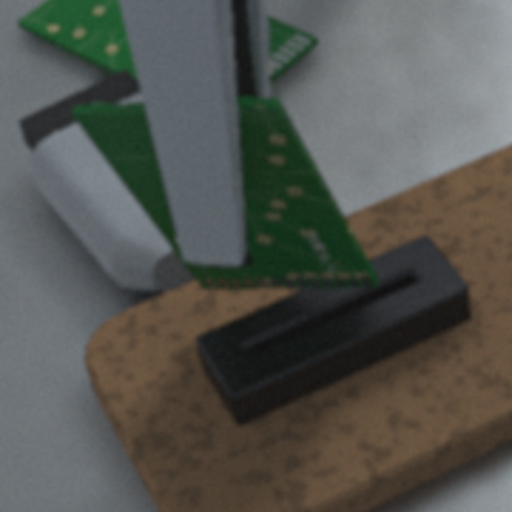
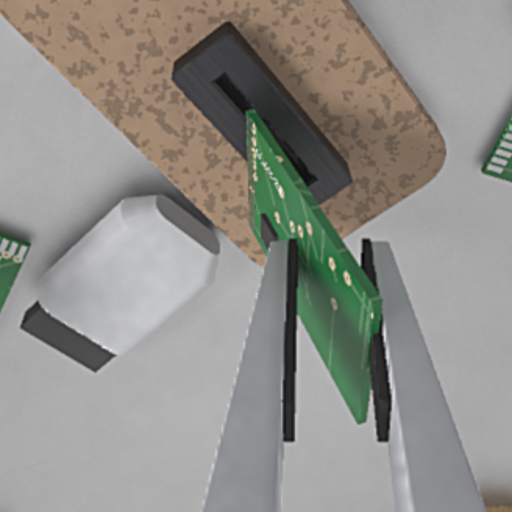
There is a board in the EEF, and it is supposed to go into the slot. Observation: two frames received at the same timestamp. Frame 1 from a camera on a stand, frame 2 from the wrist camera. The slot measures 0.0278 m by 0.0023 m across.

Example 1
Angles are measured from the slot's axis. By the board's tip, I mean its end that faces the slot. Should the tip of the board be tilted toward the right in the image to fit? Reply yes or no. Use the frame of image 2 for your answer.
yes
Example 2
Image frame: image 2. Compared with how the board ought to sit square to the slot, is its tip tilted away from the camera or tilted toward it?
Toward it
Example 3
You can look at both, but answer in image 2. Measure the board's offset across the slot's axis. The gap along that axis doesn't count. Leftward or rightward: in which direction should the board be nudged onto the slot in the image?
Rightward
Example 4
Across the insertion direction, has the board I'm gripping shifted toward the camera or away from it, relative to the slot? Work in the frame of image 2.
It has shifted away from the camera.
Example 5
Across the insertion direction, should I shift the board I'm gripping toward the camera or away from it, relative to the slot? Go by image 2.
I should shift it toward the camera.
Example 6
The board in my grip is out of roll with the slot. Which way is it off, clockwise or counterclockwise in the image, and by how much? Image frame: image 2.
Clockwise, by 36.2°.
